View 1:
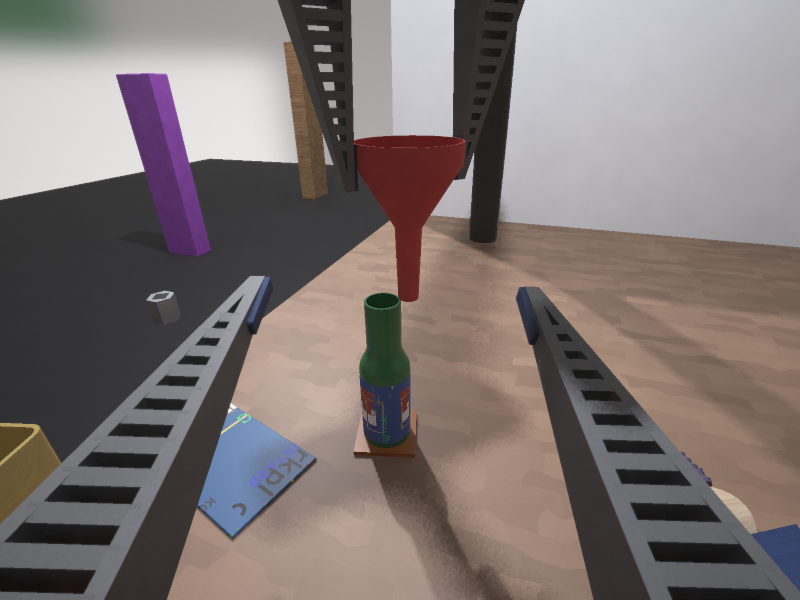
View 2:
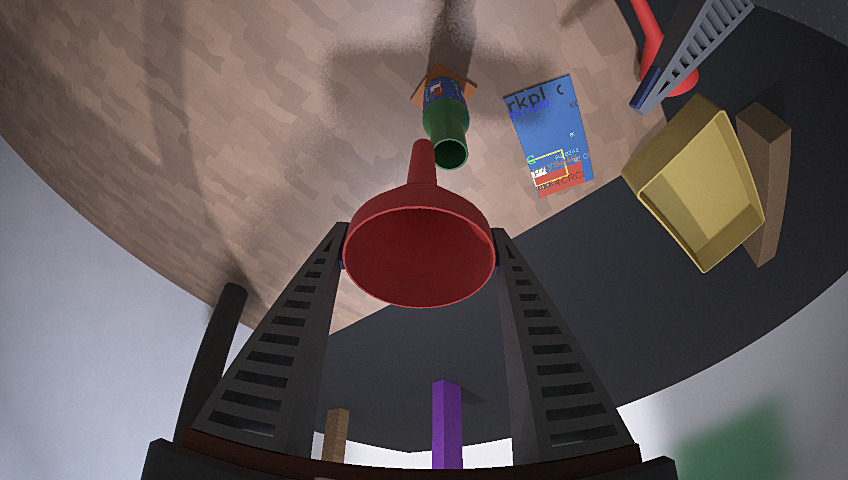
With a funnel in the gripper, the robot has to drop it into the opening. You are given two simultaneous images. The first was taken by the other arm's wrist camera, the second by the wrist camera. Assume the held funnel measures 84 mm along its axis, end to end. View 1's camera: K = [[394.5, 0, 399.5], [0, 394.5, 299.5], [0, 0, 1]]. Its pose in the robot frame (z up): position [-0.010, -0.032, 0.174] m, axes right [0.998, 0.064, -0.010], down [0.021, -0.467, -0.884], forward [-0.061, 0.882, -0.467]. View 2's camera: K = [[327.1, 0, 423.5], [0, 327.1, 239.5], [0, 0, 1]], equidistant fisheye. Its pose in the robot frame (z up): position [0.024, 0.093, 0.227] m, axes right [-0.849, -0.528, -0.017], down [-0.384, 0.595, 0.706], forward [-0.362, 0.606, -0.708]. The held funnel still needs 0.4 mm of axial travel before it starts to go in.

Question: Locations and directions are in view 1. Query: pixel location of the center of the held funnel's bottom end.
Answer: x=408, y=297

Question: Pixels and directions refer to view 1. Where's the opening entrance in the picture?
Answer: x=382, y=300

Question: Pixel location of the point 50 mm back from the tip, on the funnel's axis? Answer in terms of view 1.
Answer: x=408, y=211

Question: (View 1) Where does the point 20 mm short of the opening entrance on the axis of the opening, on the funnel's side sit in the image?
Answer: x=381, y=268

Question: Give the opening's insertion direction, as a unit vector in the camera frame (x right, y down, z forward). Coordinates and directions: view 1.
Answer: [0.01, 0.88, 0.47]

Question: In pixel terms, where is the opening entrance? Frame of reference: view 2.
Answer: x=449, y=154

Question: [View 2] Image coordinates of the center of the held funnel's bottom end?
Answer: x=423, y=147

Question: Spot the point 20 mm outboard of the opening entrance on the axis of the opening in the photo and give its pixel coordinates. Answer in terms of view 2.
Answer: x=451, y=174

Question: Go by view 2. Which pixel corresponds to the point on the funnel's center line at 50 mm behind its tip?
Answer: x=420, y=204

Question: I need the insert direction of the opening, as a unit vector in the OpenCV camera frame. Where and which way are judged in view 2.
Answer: [0.02, -0.71, 0.71]

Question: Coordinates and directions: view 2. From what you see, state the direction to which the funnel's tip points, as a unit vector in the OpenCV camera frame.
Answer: [0.02, -0.71, 0.71]

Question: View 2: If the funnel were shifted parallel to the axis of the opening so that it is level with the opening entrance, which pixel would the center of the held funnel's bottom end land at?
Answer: x=423, y=147

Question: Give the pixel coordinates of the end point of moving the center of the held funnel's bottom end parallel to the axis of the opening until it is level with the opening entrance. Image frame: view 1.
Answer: x=408, y=297

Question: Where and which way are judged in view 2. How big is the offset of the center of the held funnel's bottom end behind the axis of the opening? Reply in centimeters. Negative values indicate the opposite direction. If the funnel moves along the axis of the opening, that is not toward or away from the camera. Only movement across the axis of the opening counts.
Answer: -0.50

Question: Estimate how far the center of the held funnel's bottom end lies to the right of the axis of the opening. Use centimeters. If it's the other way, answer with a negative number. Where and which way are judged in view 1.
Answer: +1.49

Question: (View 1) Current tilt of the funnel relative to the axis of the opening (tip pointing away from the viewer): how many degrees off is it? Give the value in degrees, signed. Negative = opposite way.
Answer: 0
